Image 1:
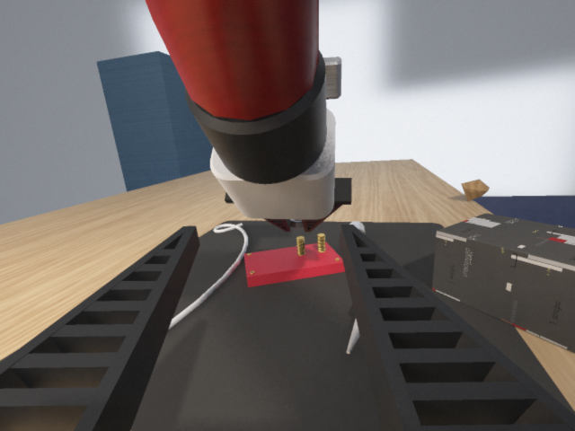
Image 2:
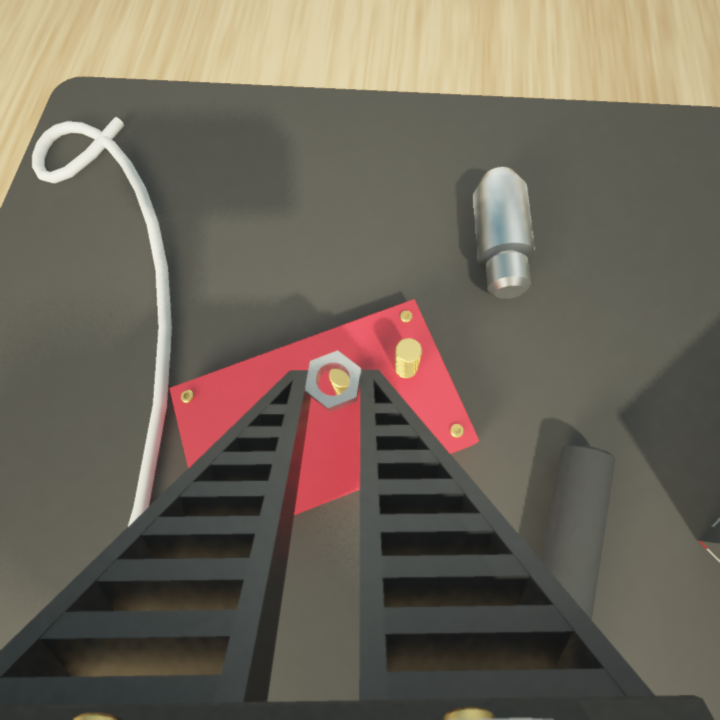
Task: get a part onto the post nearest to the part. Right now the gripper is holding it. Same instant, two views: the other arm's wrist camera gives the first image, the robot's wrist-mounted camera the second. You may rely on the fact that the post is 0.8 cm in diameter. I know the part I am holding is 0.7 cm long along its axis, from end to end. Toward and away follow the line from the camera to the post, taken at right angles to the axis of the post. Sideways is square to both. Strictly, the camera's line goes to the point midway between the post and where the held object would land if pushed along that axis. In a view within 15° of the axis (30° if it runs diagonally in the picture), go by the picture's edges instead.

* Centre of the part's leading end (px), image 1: (298,226)
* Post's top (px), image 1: (300,237)
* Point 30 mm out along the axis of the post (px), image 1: (298,208)
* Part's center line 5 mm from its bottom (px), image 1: (298,221)
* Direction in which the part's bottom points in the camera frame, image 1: [0.03, 0.94, 0.33]
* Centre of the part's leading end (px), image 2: (334,384)
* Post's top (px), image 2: (342,374)
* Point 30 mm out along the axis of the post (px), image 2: (329,338)
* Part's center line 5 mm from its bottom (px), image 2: (333,380)
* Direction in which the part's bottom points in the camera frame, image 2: [-0.01, 0.27, 0.96]
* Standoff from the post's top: 14.5 mm
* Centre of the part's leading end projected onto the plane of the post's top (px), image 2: (340,397)
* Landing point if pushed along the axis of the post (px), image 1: (299,240)

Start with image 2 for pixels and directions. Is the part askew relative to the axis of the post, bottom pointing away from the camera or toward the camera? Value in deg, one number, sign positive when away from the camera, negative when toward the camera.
3

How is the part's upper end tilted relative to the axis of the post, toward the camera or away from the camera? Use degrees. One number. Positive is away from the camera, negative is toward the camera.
-3

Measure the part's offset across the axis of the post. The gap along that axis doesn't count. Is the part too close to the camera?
Yes.

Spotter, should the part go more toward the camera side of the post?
No
